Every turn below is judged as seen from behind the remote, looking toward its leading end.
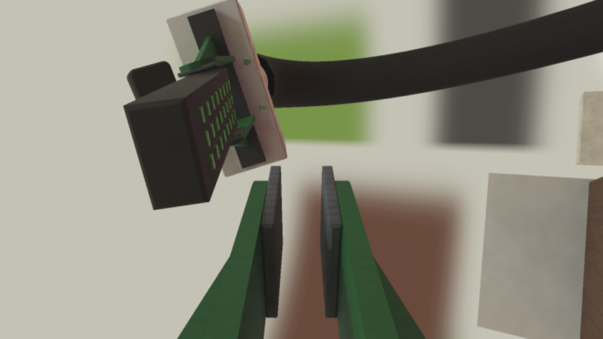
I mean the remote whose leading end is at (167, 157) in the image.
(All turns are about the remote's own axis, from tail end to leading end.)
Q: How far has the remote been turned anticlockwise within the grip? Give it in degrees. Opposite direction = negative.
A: 9
